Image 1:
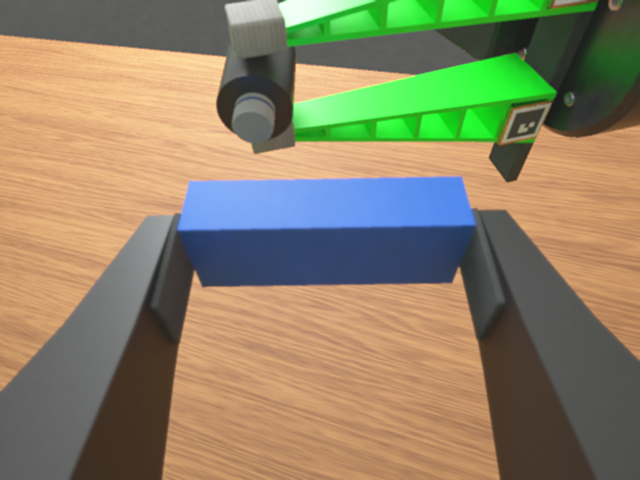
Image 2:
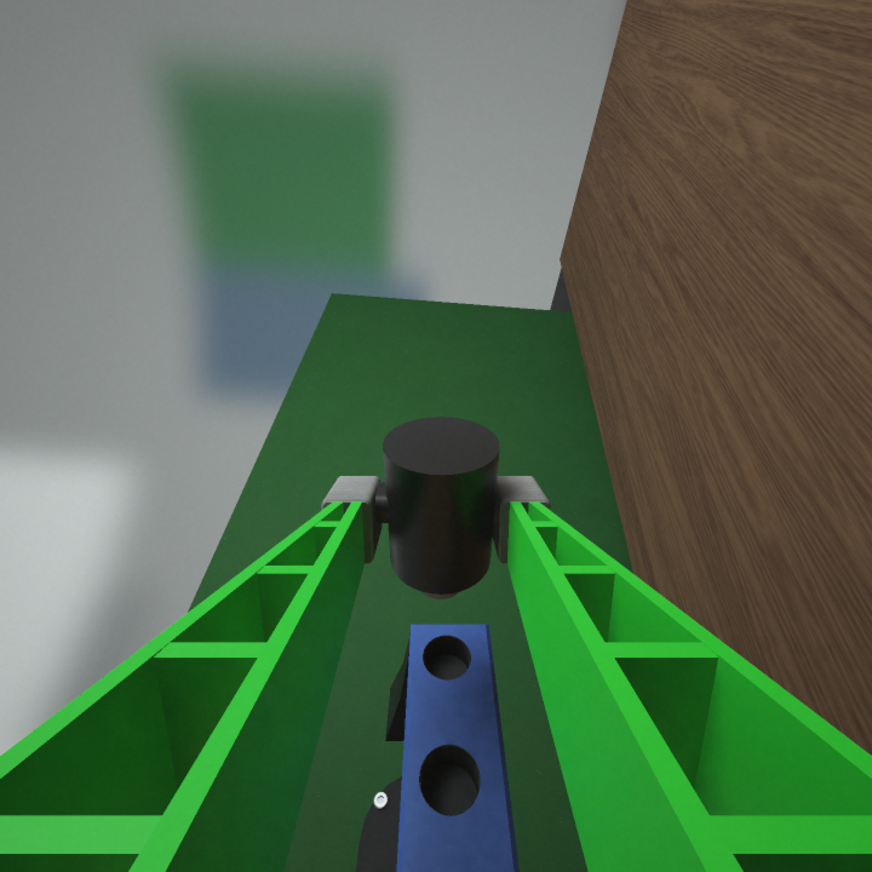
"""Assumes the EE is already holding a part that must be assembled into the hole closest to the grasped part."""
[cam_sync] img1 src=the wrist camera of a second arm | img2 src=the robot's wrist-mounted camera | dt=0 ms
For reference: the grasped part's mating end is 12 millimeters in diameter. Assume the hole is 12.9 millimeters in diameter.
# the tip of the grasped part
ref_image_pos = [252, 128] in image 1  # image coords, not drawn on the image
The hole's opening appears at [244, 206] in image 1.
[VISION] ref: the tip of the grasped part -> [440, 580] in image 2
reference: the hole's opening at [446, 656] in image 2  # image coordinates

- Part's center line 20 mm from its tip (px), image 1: [258, 88]
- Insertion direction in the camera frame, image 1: [0.00, 0.79, -0.61]
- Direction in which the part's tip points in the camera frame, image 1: [0.00, 0.79, -0.61]
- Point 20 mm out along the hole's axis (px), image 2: [447, 606]
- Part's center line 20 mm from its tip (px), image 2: [440, 515]
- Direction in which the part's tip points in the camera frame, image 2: [0.00, 0.88, 0.48]
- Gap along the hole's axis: 0.0289 m
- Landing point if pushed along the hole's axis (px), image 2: [439, 655]
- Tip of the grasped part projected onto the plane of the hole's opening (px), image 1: [242, 201]
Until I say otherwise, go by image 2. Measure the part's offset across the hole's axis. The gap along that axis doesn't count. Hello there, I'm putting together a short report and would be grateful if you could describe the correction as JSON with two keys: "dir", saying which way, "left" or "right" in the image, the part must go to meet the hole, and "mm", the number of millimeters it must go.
{"dir": "right", "mm": 2.0}
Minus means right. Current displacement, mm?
2.0 mm
